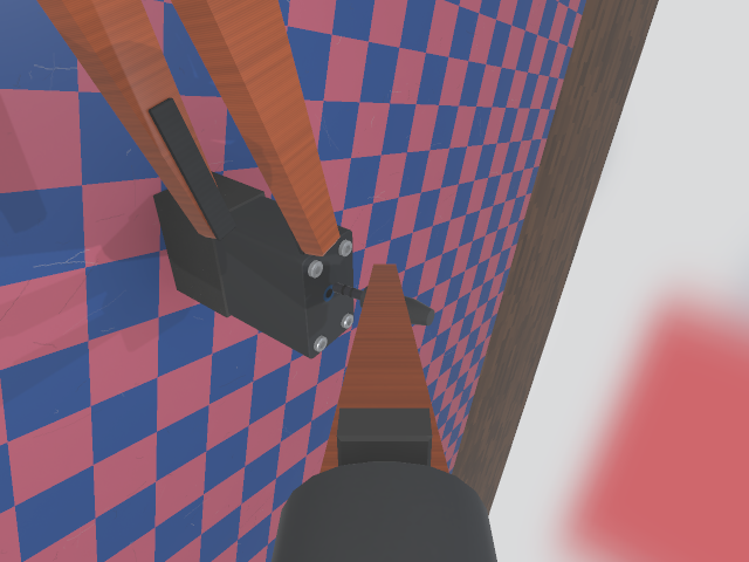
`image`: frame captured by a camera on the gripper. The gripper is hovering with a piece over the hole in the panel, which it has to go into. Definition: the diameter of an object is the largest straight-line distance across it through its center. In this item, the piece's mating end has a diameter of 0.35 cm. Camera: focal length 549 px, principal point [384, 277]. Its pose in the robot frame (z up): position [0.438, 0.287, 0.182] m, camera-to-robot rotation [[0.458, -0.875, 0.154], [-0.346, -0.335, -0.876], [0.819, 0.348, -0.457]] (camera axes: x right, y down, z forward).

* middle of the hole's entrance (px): [329, 293]
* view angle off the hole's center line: 58.2°
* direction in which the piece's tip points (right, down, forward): [-0.84, -0.25, 0.48]
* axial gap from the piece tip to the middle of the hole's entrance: 2.2 mm
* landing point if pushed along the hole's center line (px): [329, 284]
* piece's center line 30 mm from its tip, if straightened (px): [404, 319]
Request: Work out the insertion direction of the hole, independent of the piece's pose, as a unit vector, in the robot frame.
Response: [0.00, 0.00, -1.00]
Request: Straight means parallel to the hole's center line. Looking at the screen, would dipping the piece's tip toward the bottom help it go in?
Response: No
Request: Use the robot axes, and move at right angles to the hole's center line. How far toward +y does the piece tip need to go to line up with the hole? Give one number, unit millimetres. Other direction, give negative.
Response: -2.5
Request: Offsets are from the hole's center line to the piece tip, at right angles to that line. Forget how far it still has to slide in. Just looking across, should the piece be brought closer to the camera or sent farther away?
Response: farther away
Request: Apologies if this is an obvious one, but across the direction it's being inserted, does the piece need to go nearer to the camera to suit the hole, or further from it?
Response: further
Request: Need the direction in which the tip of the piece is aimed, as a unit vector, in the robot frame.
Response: [-0.10, -0.04, -0.99]
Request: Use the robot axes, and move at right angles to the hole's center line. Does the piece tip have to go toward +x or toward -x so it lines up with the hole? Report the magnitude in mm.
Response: -x, 2.6 mm
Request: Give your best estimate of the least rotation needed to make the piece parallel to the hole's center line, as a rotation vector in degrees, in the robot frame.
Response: [2, -6, 0]
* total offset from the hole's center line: 3.6 mm
